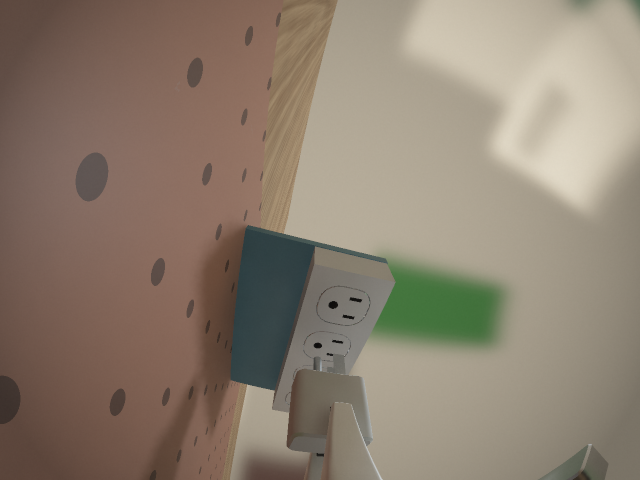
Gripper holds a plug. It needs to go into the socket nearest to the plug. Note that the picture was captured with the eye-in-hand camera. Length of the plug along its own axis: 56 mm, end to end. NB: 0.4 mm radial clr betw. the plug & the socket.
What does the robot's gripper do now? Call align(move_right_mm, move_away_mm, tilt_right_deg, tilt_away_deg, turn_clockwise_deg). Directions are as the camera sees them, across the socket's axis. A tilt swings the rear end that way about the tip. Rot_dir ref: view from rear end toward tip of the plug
align(0.2, 0.1, 0, 0, 0)
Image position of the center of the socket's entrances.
(326, 347)
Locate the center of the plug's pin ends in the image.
(326, 360)
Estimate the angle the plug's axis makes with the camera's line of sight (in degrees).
50
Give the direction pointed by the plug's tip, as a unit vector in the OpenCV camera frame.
[0.00, -0.39, 0.92]
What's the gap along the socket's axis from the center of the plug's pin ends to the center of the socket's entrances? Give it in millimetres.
11.0 mm
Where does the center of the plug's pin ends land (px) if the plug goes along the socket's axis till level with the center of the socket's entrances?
(326, 347)
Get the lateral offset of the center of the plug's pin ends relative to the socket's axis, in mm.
0.2
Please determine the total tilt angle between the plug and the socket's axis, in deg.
0
